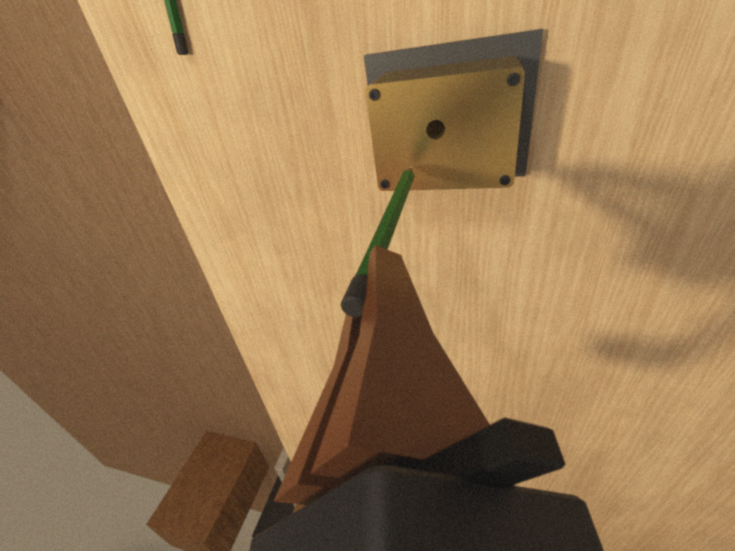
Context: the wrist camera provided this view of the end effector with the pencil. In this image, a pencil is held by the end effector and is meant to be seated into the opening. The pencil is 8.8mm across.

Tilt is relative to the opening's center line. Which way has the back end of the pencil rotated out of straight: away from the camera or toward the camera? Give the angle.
Toward the camera, 3°
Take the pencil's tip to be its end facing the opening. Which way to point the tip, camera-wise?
Toward the camera.
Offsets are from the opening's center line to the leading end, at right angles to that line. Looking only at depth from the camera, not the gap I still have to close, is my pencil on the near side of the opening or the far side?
It's on the far side.
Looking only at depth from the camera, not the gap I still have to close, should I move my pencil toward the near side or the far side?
Toward the near side.
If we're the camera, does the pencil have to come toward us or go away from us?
toward us
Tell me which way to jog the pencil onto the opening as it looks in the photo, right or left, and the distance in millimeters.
Right, 4.8 millimeters
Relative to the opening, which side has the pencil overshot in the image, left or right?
Left
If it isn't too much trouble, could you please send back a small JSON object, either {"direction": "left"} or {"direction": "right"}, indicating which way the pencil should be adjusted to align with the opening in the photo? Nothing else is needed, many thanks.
{"direction": "right"}
